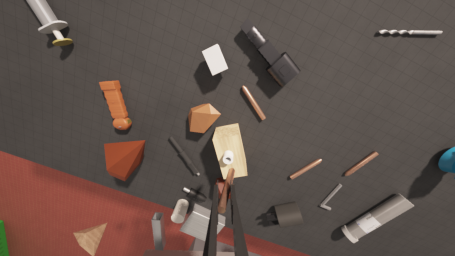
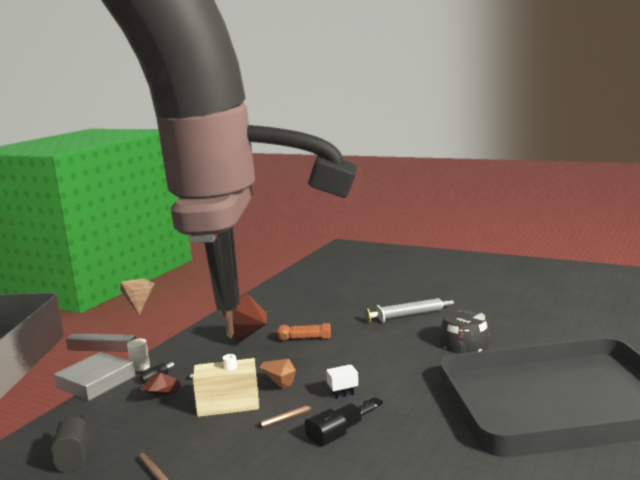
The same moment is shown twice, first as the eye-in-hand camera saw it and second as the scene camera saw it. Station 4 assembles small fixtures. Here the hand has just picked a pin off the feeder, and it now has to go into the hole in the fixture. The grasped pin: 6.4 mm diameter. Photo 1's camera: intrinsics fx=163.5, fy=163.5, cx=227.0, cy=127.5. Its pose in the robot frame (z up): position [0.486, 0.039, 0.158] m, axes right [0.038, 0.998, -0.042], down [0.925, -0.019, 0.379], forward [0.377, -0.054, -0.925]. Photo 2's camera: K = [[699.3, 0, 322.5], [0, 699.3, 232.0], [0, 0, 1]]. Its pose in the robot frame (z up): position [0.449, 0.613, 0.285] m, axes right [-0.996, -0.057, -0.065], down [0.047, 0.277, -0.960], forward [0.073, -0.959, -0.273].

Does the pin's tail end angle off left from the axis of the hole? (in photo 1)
Yes
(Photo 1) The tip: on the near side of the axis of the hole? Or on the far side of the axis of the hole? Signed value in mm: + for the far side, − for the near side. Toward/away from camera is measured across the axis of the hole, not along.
-4.6
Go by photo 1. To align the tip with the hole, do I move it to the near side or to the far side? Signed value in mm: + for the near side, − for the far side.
-4.6
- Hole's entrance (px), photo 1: (228, 159)
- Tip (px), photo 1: (232, 168)
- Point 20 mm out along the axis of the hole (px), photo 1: (227, 171)
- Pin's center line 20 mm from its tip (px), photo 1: (228, 182)
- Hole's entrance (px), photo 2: (229, 357)
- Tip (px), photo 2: (230, 337)
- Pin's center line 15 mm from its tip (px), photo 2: (229, 321)
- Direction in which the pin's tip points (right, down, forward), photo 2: [0.04, 0.99, 0.13]
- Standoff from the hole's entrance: 21.9 mm
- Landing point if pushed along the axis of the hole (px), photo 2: (232, 359)
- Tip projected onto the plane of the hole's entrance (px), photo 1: (232, 156)
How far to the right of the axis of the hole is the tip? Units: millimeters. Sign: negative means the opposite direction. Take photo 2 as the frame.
2.9
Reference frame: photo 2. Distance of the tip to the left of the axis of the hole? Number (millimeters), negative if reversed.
-2.9
